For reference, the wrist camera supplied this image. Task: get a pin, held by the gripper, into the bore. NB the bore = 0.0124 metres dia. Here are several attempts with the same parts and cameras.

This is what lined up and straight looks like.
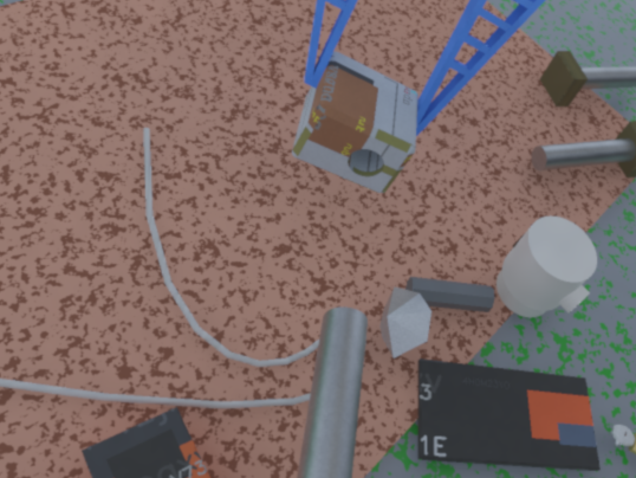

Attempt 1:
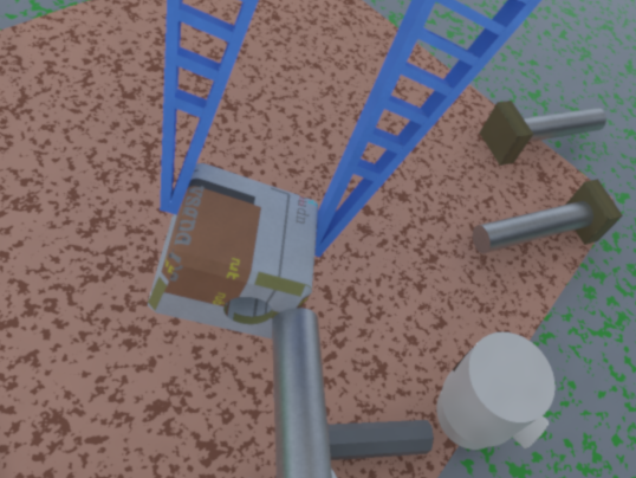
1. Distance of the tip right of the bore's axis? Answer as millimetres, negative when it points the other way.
12.2

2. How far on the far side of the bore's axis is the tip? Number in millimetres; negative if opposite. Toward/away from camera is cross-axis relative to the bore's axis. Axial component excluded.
1.9

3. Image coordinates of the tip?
(295, 321)

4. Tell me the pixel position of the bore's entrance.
(248, 311)

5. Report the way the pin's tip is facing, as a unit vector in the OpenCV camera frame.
[-0.22, -0.73, 0.65]

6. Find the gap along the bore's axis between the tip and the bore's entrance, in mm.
0.9

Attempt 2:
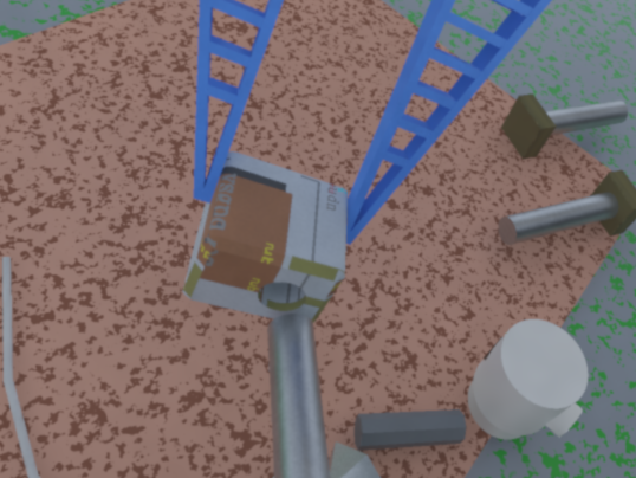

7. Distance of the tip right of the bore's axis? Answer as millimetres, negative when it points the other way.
3.1

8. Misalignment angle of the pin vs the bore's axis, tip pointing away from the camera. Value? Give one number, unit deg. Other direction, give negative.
3

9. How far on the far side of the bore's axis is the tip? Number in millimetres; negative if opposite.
9.5

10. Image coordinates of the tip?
(290, 327)

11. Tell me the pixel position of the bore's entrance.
(282, 296)

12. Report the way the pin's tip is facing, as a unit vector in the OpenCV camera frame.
[-0.24, -0.69, 0.68]

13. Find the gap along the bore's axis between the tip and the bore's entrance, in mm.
2.9

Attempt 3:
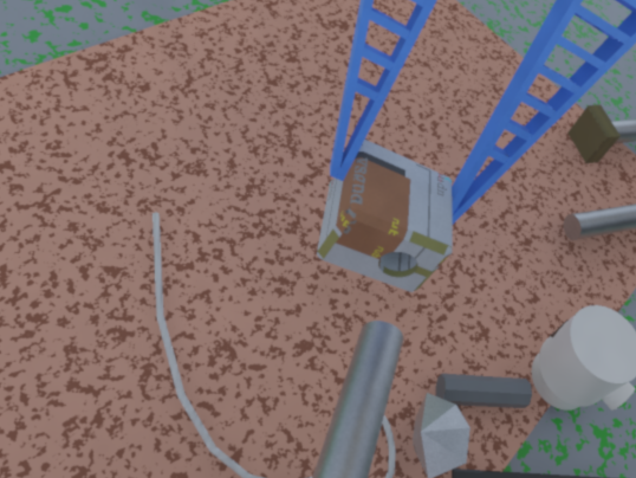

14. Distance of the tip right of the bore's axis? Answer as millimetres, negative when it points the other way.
-3.1

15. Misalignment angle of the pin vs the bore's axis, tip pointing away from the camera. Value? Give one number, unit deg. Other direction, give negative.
6

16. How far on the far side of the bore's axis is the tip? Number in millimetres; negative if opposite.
-2.5

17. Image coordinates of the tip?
(382, 335)

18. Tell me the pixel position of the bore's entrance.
(398, 264)

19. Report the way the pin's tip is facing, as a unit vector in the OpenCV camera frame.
[0.13, -0.64, 0.76]

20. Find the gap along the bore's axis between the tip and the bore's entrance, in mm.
28.0

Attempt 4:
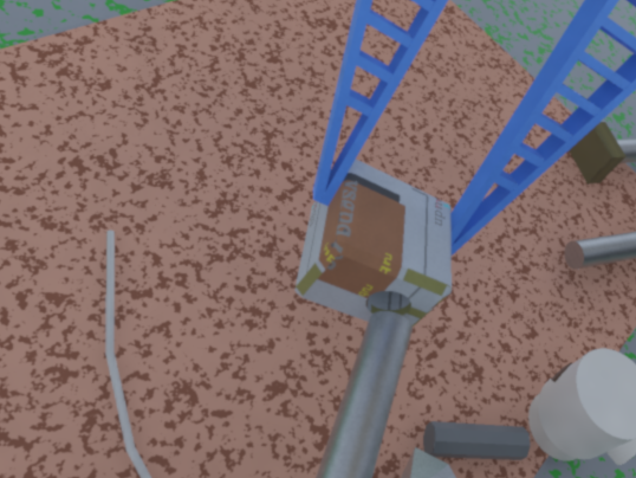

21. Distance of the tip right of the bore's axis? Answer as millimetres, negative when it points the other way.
1.0

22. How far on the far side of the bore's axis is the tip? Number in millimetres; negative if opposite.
3.6

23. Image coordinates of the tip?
(390, 325)

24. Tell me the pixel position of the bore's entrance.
(388, 304)

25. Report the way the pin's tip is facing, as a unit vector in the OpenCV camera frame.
[0.17, -0.70, 0.69]

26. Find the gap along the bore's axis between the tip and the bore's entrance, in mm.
4.1

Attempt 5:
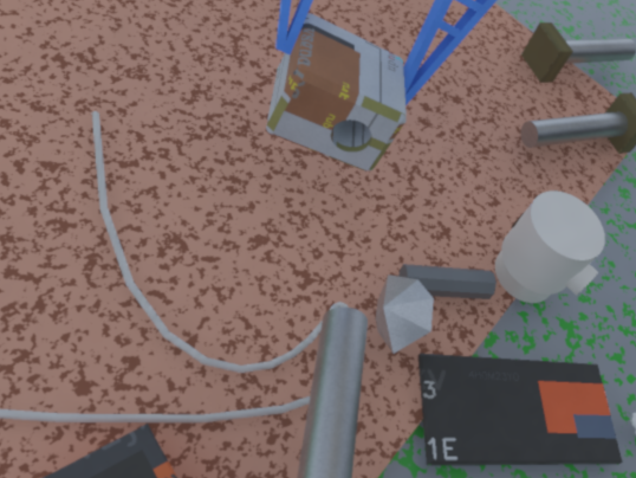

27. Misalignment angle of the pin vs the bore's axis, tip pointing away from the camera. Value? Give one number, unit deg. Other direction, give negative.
-1

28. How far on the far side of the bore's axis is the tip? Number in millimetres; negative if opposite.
21.5

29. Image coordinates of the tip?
(345, 320)

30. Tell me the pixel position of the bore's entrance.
(351, 136)

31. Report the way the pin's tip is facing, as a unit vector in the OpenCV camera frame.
[-0.01, -0.73, 0.68]

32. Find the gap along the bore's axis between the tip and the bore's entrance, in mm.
52.6
